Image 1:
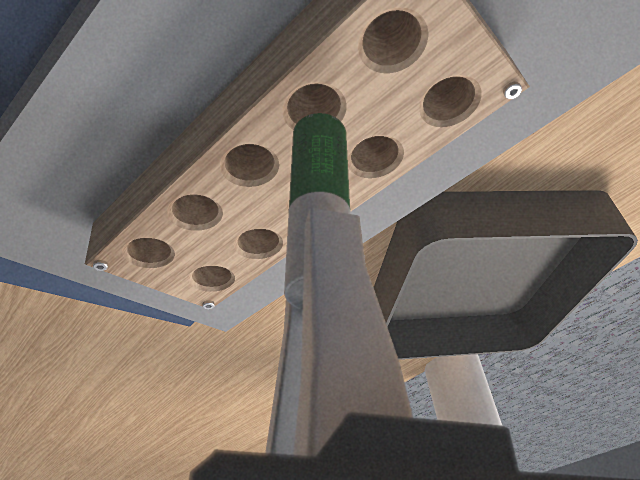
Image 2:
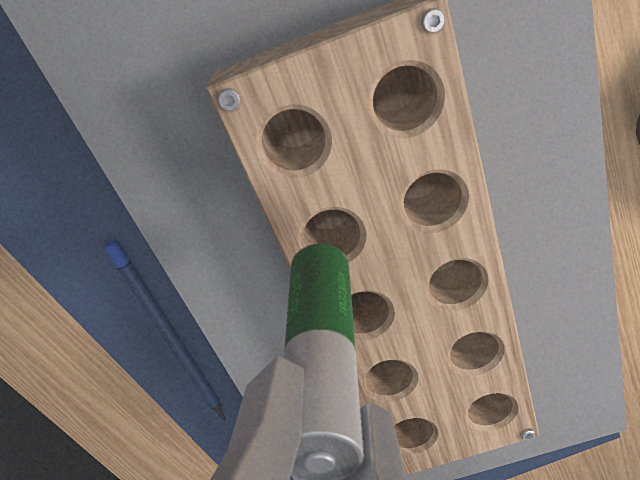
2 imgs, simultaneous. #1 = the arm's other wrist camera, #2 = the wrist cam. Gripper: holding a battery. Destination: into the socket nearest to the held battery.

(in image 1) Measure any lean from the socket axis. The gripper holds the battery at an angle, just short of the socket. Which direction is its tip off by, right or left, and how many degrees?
Right, 7.0 degrees
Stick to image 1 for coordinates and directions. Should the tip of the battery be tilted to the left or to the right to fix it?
The tip should be tilted to the left.
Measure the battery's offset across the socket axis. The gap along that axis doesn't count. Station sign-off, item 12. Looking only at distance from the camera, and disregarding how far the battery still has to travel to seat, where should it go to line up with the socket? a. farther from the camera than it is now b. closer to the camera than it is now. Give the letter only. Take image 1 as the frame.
a
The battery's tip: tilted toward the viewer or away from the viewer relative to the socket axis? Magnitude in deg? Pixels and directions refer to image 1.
away, 2.3 degrees
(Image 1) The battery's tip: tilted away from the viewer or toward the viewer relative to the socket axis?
away
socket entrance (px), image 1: (314, 110)
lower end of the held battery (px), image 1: (319, 134)
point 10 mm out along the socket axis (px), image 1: (317, 127)
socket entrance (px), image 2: (332, 237)
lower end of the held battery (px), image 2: (320, 266)
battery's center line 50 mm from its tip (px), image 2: (319, 399)
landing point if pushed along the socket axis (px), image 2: (315, 234)
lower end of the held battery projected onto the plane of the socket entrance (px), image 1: (312, 96)
